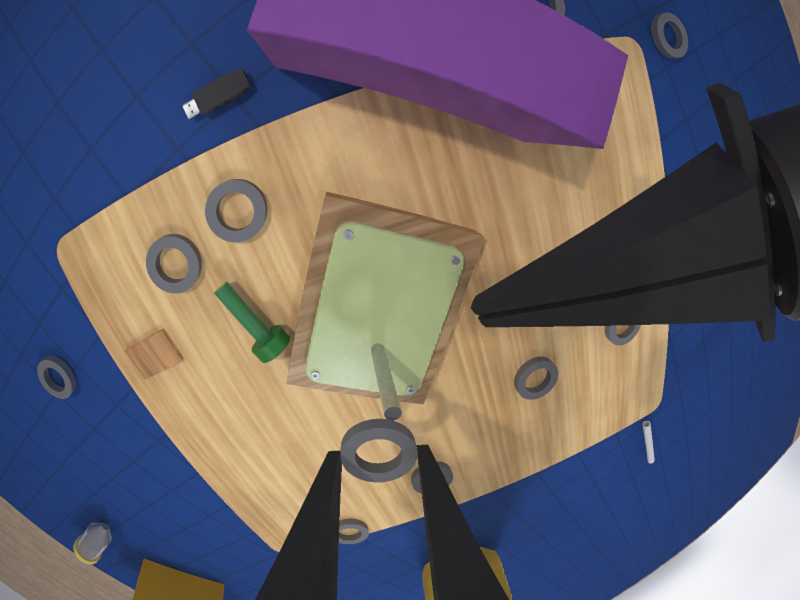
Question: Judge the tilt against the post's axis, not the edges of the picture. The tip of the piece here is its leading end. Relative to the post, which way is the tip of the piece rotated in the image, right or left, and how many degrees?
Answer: Right, 4 degrees
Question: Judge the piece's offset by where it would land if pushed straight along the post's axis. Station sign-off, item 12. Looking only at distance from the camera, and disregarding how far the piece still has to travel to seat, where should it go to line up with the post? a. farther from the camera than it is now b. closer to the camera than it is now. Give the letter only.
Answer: b
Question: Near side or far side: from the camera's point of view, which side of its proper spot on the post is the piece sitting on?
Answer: Far side
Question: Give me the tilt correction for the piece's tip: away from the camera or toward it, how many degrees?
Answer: Toward the camera, 2°
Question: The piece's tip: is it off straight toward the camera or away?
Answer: Away, by 2°.
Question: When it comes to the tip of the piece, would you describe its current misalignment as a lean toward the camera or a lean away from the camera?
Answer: Away
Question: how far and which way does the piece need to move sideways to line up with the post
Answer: 8.3 mm right
